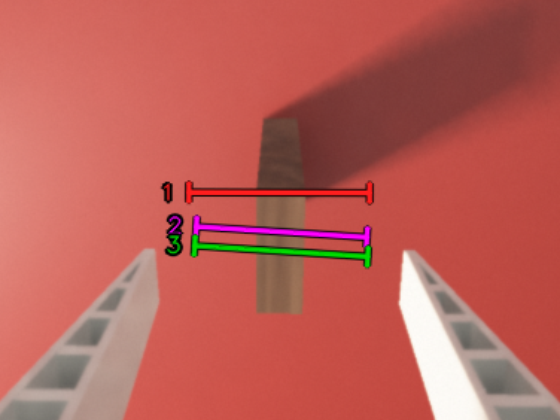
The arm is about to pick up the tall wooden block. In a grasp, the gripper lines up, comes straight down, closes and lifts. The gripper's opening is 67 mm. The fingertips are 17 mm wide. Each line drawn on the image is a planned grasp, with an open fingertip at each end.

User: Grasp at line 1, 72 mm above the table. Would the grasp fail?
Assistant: No.
